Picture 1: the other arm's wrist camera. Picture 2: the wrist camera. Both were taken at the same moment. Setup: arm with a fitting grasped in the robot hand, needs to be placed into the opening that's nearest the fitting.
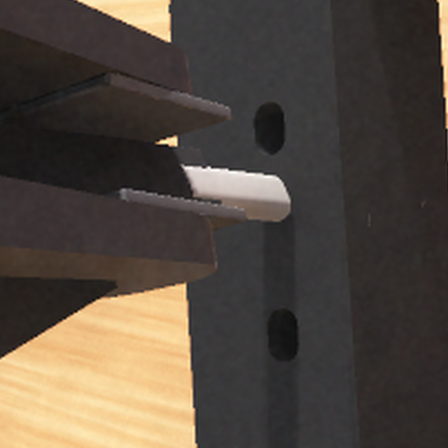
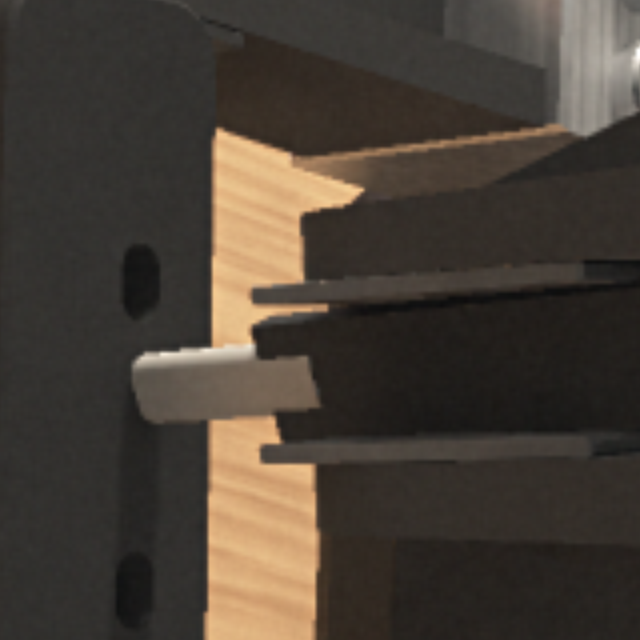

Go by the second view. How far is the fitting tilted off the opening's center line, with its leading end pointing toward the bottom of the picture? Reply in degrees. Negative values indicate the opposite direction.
+1

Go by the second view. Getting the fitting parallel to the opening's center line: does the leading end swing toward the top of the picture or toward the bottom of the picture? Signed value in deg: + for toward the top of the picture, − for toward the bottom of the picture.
+1

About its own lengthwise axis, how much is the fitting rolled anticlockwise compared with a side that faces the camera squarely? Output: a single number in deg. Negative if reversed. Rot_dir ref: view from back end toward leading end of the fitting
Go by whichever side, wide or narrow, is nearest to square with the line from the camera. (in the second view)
+16

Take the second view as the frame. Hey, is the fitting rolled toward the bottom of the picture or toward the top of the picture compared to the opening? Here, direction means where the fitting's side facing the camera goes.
Down

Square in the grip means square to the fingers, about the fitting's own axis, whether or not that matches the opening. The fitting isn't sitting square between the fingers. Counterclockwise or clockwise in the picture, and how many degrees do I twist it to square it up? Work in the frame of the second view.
Clockwise, 17°

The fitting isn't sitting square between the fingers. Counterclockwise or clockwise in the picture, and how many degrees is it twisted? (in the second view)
Counterclockwise, 17°

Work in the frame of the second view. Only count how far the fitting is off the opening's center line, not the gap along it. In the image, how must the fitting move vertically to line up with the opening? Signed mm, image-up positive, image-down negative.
+5.5 mm

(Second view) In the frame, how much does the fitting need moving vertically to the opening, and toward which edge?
5.5 mm, toward the top edge
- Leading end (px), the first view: [276, 198]
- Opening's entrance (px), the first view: [269, 128]
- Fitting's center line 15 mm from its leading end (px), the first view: [141, 184]
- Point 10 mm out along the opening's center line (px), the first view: [184, 117]
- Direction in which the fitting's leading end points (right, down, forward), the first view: [0.78, 0.00, 0.63]
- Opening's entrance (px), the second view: [141, 282]
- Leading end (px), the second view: [149, 388]
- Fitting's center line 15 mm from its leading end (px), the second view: [393, 370]
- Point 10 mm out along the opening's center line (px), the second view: [297, 267]
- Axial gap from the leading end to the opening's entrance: 0.3 mm
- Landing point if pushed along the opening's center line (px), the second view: [144, 389]
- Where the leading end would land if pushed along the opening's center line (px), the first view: [278, 199]

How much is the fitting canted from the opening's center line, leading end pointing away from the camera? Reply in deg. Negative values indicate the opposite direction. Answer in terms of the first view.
-1

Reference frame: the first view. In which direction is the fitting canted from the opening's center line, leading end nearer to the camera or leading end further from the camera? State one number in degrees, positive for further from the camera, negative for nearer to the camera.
-1

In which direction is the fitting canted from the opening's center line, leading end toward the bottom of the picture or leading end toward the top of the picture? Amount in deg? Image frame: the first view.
1 degree down

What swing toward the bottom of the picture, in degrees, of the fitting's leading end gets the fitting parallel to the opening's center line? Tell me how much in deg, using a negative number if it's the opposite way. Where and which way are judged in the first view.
-1
